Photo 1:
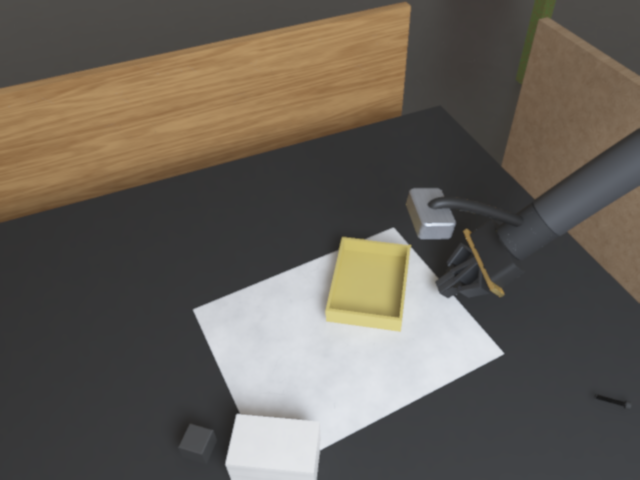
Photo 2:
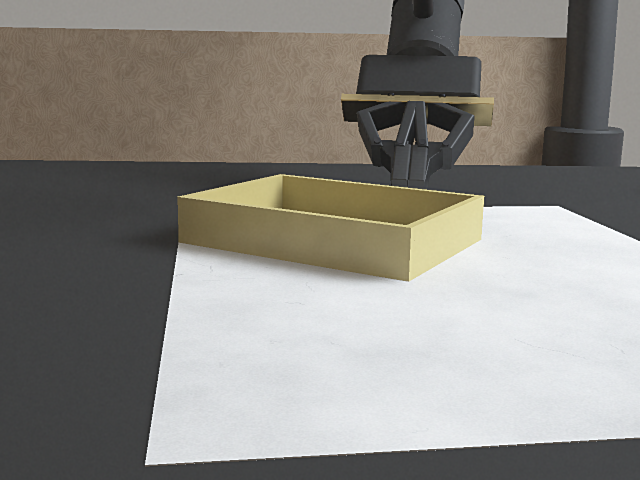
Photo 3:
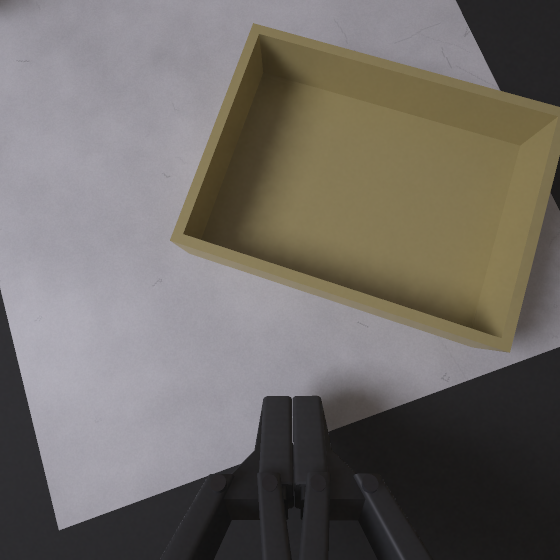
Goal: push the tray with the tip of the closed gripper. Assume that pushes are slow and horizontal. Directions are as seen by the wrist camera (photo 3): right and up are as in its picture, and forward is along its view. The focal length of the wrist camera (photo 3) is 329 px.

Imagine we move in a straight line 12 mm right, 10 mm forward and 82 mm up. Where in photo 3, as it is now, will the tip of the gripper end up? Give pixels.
[320, 202]

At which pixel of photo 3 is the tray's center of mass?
[362, 192]

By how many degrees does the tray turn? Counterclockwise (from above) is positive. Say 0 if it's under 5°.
-11

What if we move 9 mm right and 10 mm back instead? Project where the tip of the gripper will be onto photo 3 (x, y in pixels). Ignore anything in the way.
[318, 423]

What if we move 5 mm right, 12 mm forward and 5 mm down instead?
[303, 412]
